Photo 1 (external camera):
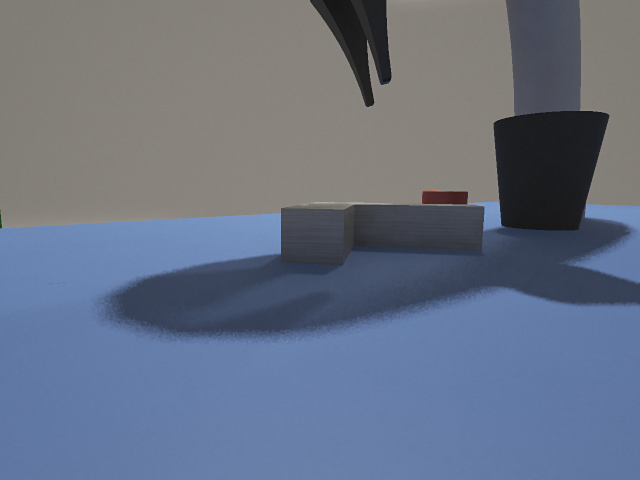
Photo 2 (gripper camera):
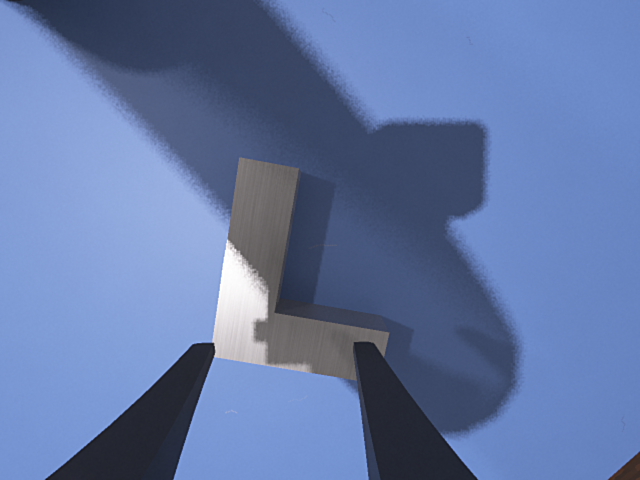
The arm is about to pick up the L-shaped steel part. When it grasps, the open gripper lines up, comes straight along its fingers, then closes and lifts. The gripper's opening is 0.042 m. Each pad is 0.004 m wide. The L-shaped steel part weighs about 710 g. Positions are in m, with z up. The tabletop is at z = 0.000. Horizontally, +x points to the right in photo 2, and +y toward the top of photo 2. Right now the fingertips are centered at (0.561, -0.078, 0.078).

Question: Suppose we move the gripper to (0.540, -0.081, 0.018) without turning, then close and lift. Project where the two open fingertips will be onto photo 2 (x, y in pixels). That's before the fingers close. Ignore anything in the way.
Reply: (208, 297) and (295, 297)

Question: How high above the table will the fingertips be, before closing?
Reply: 0.018 m

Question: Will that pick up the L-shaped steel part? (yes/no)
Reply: yes

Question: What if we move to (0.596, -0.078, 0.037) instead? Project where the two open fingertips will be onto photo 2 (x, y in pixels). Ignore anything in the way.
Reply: (327, 303) and (426, 302)

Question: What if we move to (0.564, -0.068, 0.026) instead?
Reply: (256, 275) and (349, 274)

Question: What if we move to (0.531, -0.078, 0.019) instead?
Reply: (188, 291) and (277, 291)

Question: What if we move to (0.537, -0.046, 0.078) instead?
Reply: (127, 243) and (272, 242)

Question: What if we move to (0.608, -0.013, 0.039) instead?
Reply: (358, 144) and (464, 144)

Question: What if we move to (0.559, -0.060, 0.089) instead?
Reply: (193, 300) and (352, 299)

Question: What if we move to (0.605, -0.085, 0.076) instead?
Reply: (360, 365) and (493, 364)
